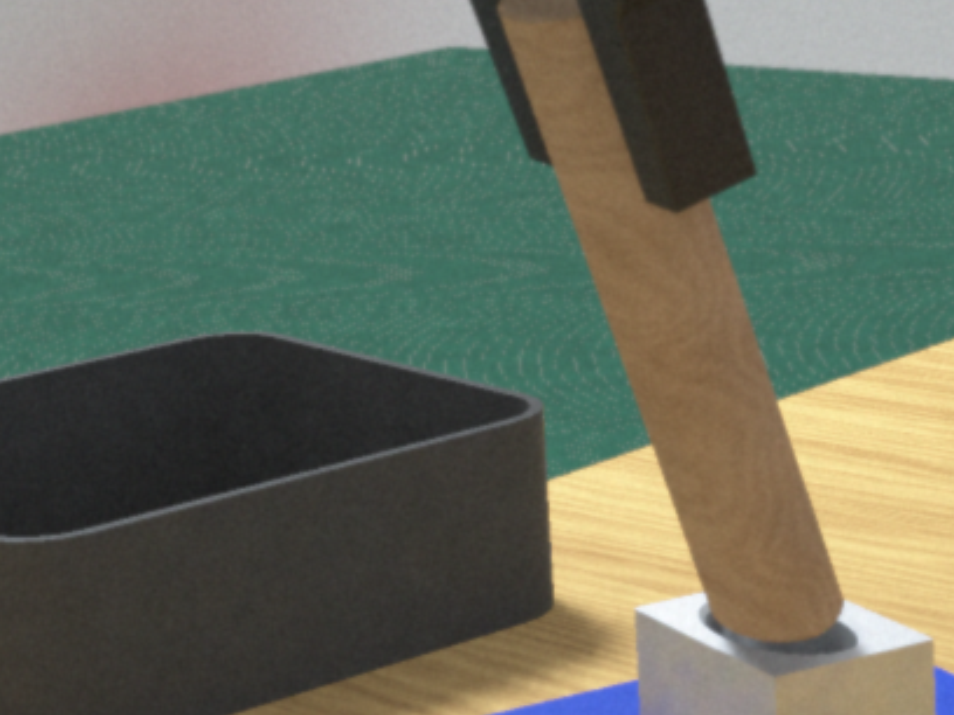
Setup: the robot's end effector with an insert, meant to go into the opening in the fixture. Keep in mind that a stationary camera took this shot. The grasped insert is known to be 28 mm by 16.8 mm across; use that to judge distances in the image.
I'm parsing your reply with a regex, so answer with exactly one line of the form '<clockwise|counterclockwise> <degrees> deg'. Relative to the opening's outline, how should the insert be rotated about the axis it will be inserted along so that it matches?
counterclockwise 5 deg

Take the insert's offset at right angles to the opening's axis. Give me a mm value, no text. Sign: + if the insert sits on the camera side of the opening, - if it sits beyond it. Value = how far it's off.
5.9

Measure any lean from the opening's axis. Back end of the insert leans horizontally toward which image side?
Left

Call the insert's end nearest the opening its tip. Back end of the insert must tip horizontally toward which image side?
Right

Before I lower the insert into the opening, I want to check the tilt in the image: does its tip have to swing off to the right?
No

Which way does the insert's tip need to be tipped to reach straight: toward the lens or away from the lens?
Toward the lens, by 9°.

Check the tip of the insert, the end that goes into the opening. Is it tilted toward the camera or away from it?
Away from it
